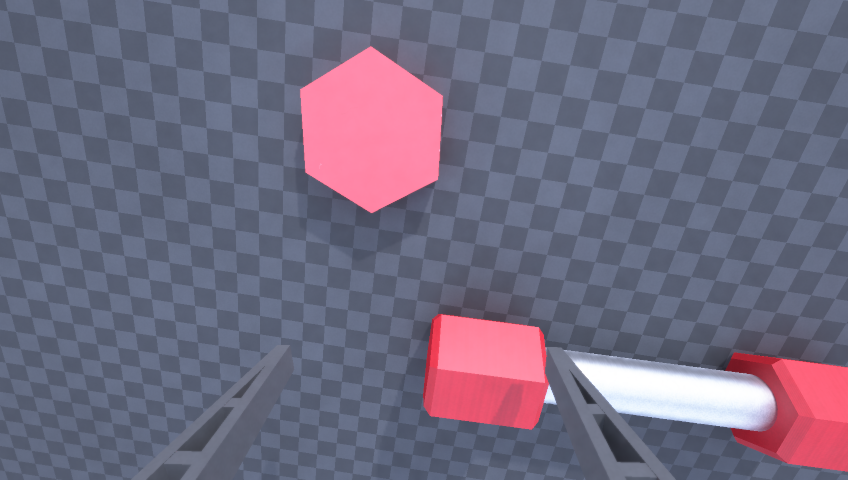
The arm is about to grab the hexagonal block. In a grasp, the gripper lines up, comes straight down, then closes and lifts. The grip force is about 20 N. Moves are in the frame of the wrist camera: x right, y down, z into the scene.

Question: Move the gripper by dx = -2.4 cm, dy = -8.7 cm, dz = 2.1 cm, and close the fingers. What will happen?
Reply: It's held firmly, and lifts cleanly.
